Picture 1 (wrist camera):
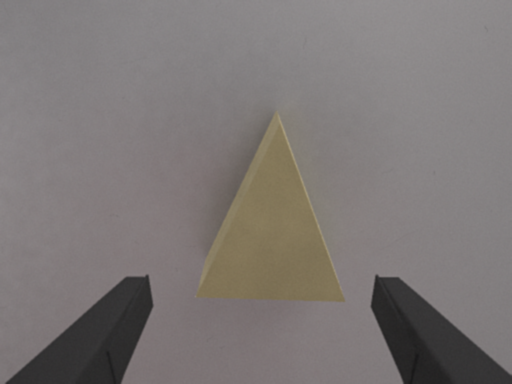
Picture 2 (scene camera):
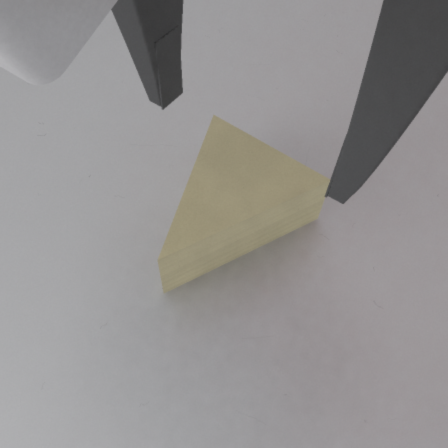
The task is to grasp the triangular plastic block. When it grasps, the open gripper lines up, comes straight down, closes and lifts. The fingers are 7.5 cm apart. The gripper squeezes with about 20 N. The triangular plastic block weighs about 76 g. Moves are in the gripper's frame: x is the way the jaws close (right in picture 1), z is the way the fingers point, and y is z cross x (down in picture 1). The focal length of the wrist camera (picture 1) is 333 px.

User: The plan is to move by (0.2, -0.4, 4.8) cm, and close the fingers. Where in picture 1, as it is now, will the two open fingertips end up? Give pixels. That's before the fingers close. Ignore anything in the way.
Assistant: (184, 215) and (345, 215)

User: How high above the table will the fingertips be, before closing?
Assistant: 1.2 cm

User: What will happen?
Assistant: It's held firmly, and lifts cleanly.

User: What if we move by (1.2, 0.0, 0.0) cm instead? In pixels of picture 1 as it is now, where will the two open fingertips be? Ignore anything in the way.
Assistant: (187, 290) and (409, 290)

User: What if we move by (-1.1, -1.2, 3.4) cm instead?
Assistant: (145, 214) and (324, 214)
